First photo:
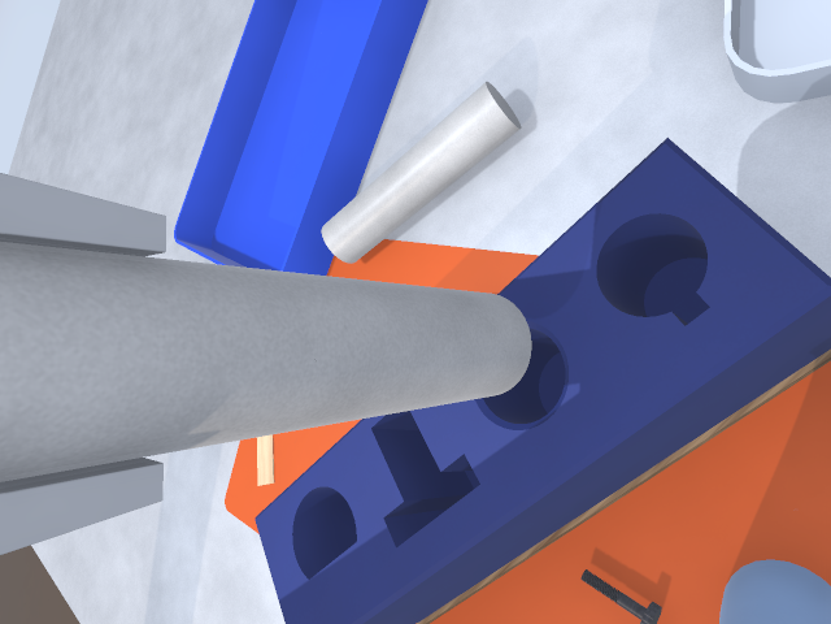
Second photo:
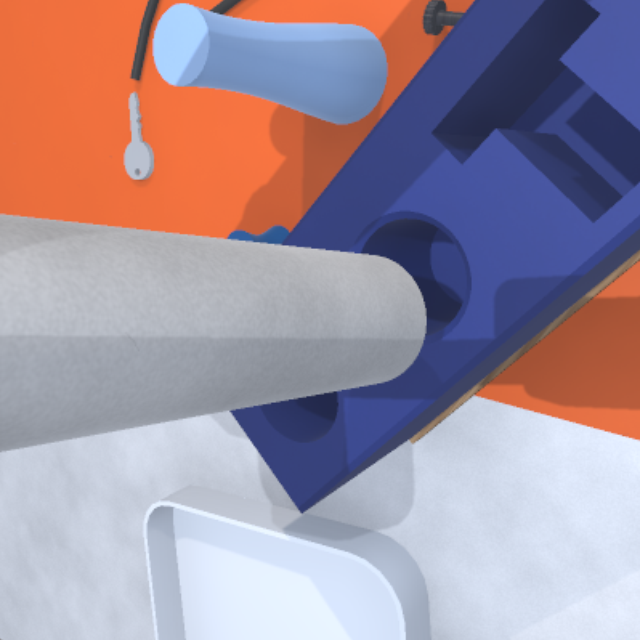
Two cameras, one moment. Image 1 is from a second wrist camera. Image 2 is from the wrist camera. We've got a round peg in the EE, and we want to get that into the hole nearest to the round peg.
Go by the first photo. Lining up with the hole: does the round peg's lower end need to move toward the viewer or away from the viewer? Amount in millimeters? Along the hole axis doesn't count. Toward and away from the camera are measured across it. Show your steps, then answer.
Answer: The first photo: leading end at (484, 344), hole at (516, 374)
The second photo: leading end at (367, 319), hole at (405, 279)
Let g be the gap along the axis, d the offset away from the first photo's camera, and s the offset downward in the first photo
s ≈ -6.6 mm
In the first photo it looks 10.9 mm out along the axis: 0.48 g + 0.88 d + 0.03 s = 10.9
In the second photo it looks 11.3 mm out along the axis: 0.47 g - 0.81 d - 0.36 s = 11.3
Solving: g = 21.0 mm, d = 1.2 mm
=> 1.2 mm toward
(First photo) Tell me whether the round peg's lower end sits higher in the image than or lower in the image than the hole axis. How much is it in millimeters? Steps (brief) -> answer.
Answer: Leading end at (484, 344), hole at (516, 374)
Gap along the axis ≈ 21.0 mm
Pushed straight in, it lands at (518, 353)
Its miss has a component of 20.3 px toward the top of the picture
Scale that way ≈ 3.08 px/mm
Offset = 20.3 / 3.08 = 6.6 mm
=> 6.6 mm higher
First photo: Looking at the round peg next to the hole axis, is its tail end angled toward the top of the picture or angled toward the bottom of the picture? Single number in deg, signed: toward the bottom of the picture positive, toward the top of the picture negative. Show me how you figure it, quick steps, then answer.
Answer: Leading end at (484, 344)
50 mm back along its center line: (369, 348)
If it were straight, that would be at (371, 312)
The difference has a component of 35.2 px toward the bottom of the picture
At about 4.4 px/mm, that's 35.2 / 4.4 = 8.0 mm
Its tail end leans asin(8.0 / 50) = 9° that way, so its leading end points toward the top of the picture
=> +9
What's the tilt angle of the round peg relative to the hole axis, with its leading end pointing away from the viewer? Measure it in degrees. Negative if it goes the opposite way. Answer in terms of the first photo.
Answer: +2
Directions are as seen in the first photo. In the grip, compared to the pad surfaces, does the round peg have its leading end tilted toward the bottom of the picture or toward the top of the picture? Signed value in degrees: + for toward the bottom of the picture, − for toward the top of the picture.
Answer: 0
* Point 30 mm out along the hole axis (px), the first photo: (466, 363)
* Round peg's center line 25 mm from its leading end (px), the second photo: (305, 321)
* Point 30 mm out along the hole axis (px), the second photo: (344, 297)
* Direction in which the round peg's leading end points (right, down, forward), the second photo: [0.62, 0.03, 0.78]
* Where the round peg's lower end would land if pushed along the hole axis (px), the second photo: (407, 304)
